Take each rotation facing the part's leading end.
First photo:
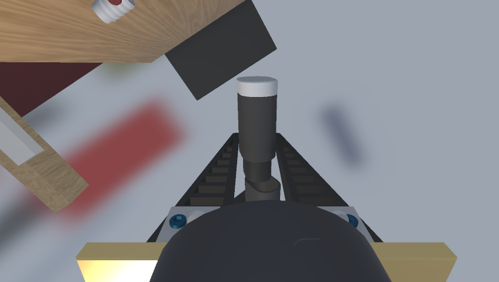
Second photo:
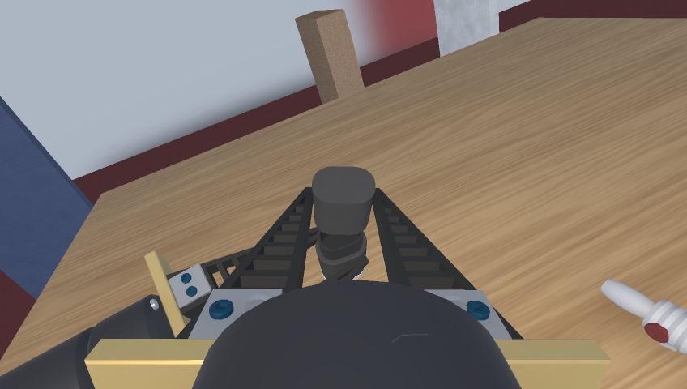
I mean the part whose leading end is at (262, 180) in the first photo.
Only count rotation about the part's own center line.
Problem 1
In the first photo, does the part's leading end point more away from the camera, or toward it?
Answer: toward

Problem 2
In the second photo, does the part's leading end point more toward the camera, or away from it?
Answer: away
